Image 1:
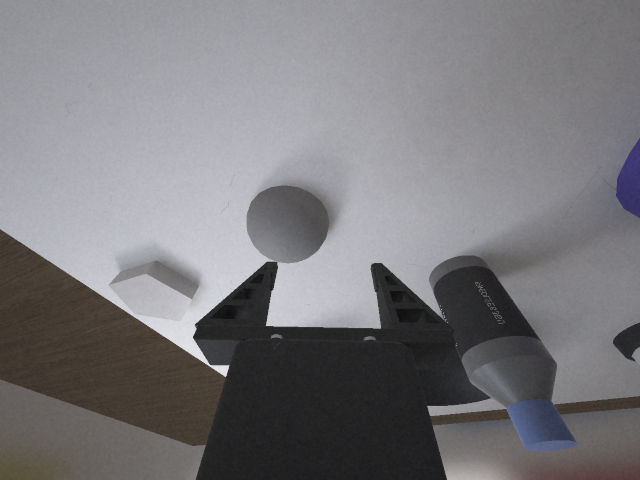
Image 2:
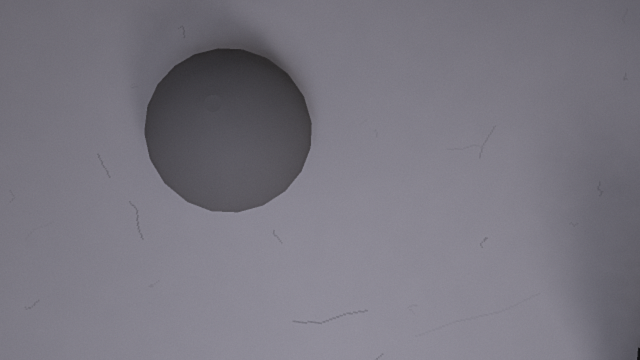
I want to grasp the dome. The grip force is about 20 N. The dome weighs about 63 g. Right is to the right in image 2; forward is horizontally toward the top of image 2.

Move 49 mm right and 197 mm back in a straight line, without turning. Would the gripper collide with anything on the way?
No
